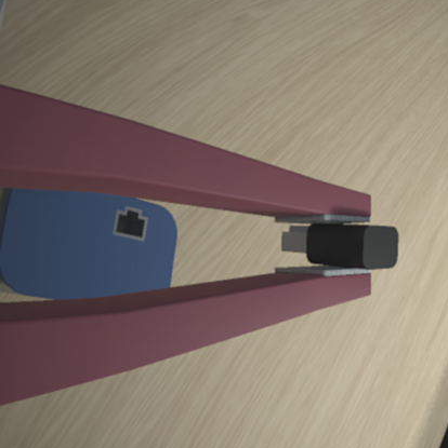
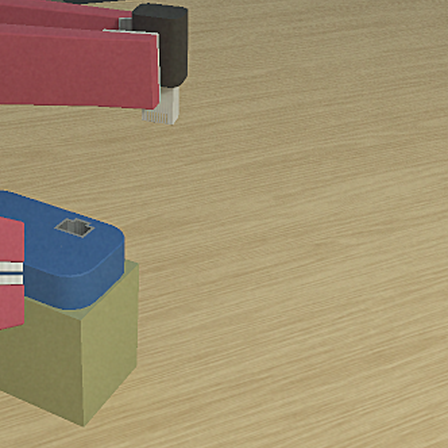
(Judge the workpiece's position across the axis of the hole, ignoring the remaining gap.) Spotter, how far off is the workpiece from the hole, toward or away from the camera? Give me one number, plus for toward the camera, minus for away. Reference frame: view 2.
+18.3 mm

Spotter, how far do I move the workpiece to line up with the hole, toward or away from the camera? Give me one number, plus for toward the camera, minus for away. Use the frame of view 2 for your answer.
-18.3 mm

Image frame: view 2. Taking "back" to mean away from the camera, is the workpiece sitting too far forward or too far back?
too far forward

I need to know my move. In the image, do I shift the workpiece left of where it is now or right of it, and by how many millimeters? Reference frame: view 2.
Left of it, 32.6 mm

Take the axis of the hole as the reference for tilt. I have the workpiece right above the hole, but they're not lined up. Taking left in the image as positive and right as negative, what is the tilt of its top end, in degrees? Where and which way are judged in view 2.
2°

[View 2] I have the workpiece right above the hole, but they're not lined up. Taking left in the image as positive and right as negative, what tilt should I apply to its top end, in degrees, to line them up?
-2°

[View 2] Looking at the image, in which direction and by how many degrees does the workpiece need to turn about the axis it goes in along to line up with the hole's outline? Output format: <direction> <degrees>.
clockwise 10
